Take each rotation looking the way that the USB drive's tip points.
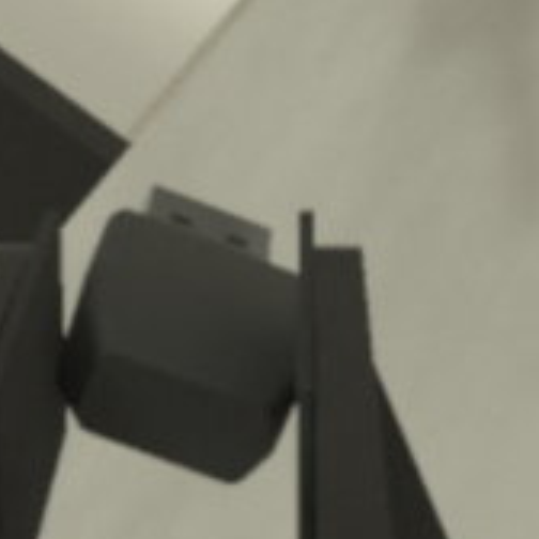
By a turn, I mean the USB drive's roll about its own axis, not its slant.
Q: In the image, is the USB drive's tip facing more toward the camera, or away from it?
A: Away
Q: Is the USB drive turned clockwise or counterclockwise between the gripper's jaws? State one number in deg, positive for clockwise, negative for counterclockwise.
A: 22.3
